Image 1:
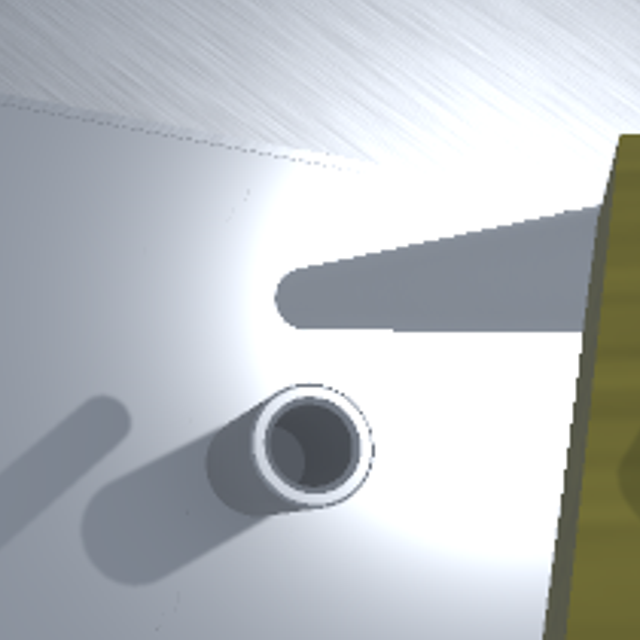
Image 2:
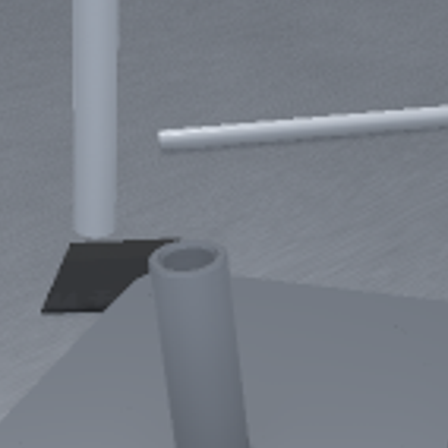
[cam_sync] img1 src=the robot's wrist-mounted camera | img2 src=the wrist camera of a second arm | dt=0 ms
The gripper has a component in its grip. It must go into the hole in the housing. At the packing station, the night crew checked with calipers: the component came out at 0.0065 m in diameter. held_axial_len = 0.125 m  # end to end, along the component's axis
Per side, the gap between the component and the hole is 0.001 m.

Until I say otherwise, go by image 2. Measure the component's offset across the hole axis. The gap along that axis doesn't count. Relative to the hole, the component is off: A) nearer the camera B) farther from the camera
B

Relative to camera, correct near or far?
Near

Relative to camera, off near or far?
Far

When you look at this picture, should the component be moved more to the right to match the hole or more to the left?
right

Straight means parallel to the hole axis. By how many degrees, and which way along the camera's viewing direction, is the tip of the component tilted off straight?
2° away from the camera

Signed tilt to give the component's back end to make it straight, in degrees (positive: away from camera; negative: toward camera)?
+2°

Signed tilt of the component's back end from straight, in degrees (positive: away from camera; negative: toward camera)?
-2°

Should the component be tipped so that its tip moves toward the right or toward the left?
Its tip should move toward the right.

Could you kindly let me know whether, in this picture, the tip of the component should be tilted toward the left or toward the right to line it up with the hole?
The tip should be tilted toward the right.
